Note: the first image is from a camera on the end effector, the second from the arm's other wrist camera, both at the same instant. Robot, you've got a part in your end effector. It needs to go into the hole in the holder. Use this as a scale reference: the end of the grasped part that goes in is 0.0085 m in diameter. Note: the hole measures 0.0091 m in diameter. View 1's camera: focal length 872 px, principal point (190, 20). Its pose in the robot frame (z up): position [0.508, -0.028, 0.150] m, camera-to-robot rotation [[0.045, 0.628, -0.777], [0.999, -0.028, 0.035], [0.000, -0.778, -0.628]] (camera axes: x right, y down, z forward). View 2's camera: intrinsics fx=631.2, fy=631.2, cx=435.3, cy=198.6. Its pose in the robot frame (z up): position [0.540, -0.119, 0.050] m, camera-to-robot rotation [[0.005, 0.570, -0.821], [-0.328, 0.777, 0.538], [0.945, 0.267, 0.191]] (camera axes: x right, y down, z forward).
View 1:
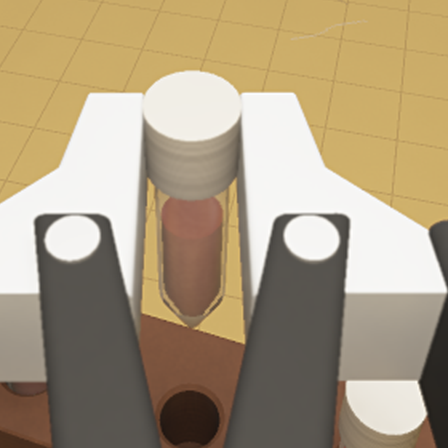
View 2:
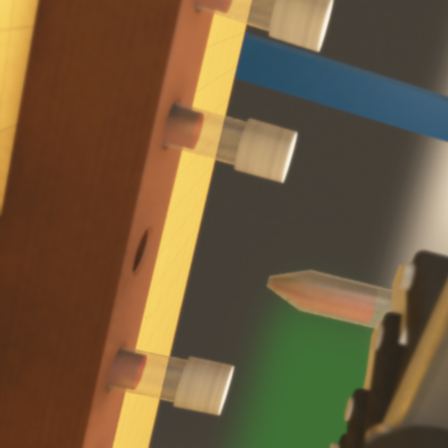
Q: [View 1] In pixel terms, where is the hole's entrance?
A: (189, 416)
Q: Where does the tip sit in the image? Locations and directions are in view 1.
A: (192, 320)
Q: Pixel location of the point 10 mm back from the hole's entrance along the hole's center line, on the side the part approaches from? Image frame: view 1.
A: (189, 382)
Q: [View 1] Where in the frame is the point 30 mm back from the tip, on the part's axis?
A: (192, 168)
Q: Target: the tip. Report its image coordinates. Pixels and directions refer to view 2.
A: (268, 281)
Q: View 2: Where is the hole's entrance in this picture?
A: (143, 251)
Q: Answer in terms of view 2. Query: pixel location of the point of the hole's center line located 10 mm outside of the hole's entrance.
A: (194, 263)
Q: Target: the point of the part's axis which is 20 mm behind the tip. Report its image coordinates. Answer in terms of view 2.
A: (362, 303)
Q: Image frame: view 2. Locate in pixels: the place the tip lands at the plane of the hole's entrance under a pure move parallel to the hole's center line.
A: (143, 250)
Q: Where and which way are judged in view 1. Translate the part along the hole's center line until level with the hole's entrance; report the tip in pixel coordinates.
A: (192, 413)
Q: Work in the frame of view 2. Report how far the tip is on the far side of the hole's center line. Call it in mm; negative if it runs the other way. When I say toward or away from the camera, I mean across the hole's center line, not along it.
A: 0.6
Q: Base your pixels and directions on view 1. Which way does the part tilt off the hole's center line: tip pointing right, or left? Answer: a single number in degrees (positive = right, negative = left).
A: 0
